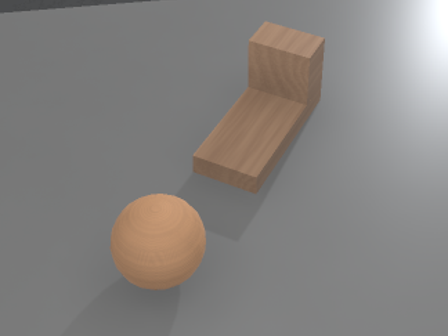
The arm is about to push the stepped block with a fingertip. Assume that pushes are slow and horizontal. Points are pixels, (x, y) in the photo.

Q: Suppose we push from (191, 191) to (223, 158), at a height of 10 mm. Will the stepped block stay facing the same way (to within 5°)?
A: Yes
